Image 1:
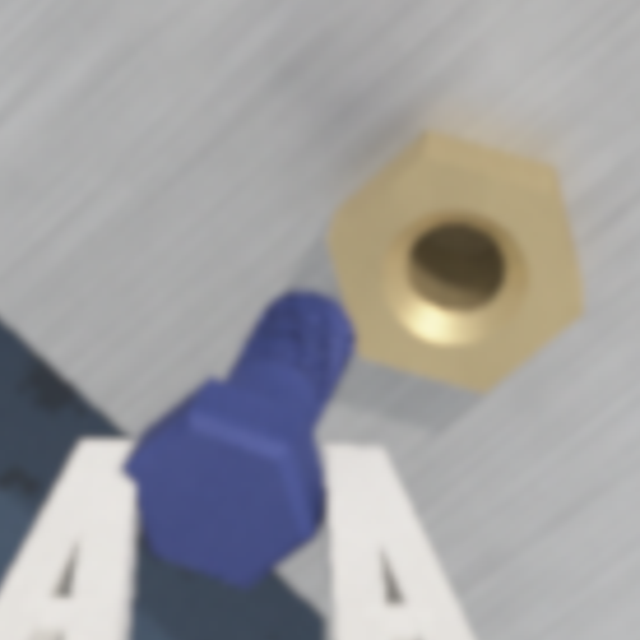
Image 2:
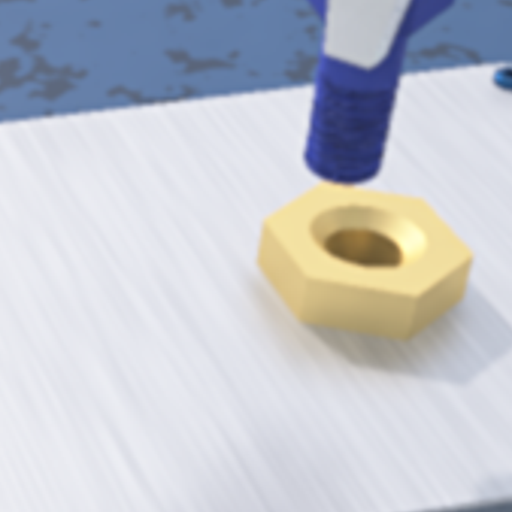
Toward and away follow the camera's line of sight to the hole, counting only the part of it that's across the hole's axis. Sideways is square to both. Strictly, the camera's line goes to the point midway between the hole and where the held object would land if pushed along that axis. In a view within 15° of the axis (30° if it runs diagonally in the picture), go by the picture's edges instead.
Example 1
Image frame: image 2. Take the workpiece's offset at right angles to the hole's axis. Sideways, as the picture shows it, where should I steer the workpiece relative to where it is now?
Further right
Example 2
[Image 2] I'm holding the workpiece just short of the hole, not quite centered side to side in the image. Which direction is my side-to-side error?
Leftward.
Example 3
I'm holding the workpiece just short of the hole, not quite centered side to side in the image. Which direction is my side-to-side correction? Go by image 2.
Rightward.
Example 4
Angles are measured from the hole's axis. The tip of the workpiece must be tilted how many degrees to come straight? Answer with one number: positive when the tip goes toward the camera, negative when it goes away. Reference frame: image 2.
+7.9°
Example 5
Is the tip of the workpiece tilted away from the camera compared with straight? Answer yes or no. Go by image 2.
yes
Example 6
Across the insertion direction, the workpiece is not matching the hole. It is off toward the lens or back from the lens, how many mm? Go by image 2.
Toward the lens, 10.1 mm.
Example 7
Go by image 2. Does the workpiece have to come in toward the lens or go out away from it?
out
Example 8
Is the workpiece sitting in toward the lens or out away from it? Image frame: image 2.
in
